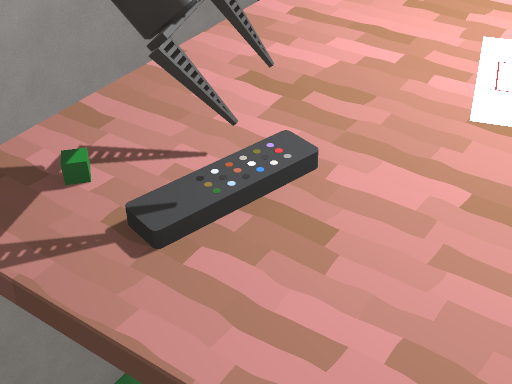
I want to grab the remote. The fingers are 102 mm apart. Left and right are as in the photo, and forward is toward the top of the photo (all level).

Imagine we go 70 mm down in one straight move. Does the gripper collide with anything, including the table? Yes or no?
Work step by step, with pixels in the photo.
Path of the gripper's tip: (255, 92) to (256, 159)
Height above the table: 78 mm to 8 mm
After 58 mm, a finger hits the remote at (237, 180).
Answer: Yes
